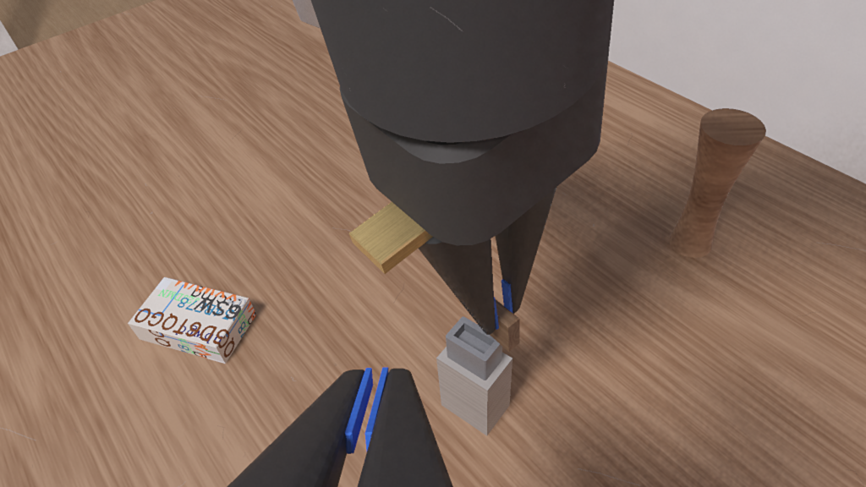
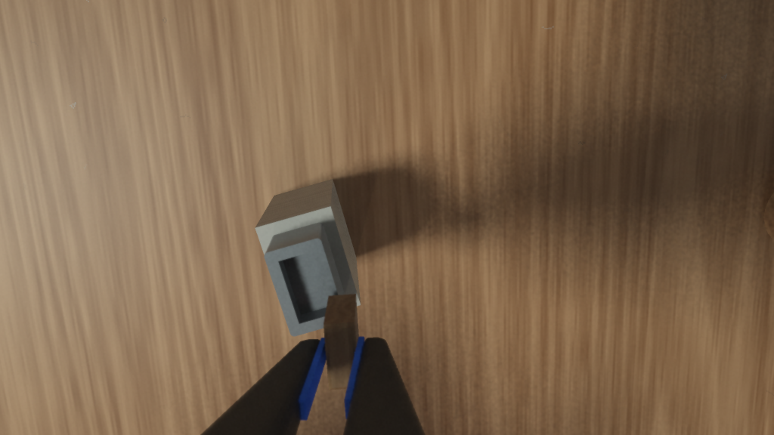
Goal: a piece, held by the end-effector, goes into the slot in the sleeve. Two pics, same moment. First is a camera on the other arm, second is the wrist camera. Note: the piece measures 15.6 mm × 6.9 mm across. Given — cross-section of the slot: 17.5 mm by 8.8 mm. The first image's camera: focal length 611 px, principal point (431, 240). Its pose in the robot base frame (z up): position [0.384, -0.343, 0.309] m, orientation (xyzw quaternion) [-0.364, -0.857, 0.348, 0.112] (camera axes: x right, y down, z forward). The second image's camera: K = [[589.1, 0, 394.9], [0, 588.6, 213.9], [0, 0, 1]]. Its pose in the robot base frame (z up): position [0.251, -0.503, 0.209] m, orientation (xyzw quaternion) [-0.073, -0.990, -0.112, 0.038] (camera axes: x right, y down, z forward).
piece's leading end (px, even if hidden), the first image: (502, 338)
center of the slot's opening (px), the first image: (473, 338)
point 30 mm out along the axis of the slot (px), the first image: (473, 299)
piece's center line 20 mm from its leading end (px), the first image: (501, 312)
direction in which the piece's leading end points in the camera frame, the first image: [0.11, 0.67, 0.73]
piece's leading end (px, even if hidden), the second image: (344, 322)
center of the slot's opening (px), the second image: (305, 288)
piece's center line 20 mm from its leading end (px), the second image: (341, 356)
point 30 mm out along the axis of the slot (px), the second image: (297, 337)
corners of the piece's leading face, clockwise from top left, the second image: (332, 297), (353, 296), (356, 347), (336, 349)
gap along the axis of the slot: 2 mm
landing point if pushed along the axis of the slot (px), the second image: (344, 320)
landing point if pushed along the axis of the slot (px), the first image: (502, 339)
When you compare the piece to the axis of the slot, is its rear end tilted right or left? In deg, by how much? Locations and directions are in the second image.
left, 2°
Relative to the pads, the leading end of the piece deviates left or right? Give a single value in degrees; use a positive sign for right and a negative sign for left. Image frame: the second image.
-6
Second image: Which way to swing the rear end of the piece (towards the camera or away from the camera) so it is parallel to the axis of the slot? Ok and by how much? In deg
away, 1°
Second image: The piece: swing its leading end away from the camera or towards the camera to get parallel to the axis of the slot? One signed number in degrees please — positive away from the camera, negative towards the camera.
-1
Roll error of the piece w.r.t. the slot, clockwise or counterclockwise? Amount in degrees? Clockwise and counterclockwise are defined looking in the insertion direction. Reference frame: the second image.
clockwise, 12°
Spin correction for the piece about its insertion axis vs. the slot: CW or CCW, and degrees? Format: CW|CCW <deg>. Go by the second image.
CCW 12
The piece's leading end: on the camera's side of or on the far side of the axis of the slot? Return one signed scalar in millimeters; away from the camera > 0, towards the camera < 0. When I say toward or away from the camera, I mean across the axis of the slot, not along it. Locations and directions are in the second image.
8
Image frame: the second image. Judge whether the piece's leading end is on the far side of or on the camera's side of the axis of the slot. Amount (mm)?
far side, 8 mm
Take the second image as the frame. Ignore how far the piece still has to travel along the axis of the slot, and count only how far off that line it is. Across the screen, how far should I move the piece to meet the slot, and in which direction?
10 mm to the left
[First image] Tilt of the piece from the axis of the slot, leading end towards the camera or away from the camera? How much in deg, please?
0°
